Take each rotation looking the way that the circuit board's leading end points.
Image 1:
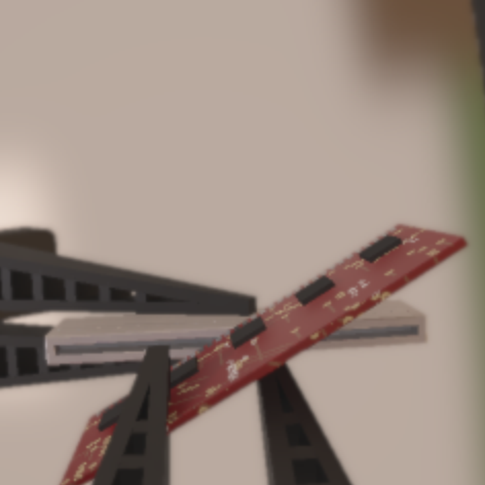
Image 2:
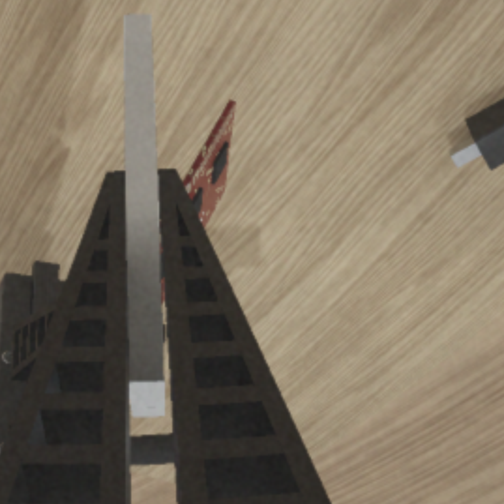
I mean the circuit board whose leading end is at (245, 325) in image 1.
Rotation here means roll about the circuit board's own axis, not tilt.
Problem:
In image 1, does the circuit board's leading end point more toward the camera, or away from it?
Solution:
Away
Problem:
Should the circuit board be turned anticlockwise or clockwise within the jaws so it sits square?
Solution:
Clockwise
